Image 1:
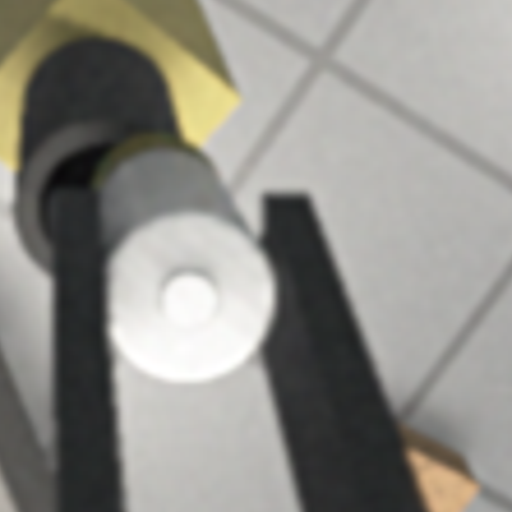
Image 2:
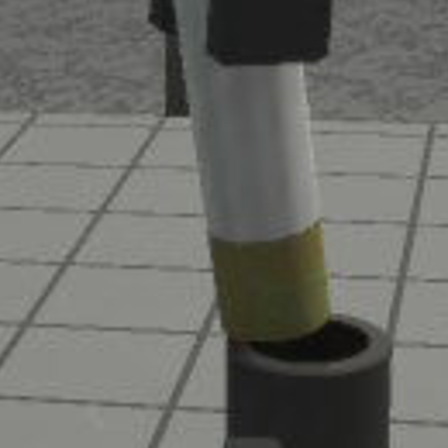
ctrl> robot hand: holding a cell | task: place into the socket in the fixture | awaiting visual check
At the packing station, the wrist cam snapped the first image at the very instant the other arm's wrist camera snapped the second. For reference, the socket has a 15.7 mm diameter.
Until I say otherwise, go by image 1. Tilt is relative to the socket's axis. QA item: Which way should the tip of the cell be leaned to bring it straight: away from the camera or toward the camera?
The tip should be leaned 8° toward the camera.
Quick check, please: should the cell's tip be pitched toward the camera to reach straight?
Yes
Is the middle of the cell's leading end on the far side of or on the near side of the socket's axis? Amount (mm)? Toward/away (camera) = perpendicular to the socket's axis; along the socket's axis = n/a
1.0 mm to the near side
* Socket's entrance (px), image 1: (106, 208)
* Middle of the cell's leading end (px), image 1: (158, 195)
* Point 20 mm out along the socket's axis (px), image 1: (112, 270)
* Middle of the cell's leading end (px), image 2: (275, 319)
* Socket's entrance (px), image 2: (308, 340)
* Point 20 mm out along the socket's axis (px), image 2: (310, 189)
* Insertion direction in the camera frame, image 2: [0.03, 0.92, 0.39]
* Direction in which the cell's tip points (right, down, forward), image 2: [0.16, 0.88, 0.44]
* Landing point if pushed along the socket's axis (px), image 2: (275, 327)
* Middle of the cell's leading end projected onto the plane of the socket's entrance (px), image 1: (157, 192)
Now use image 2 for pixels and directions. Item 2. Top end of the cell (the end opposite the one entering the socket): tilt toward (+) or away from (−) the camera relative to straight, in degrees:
4°
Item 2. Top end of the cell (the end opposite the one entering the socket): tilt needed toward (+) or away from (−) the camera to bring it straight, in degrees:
-4°
